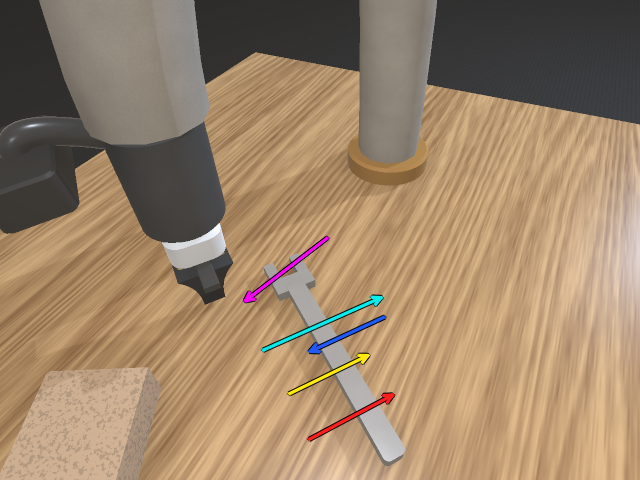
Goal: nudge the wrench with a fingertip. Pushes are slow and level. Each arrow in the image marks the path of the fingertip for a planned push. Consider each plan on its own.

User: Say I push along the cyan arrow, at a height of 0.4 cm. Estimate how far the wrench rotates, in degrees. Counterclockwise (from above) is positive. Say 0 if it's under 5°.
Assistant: -35

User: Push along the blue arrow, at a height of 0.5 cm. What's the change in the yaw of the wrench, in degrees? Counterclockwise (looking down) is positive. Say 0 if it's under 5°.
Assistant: -19

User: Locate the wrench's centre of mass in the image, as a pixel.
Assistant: (323, 334)
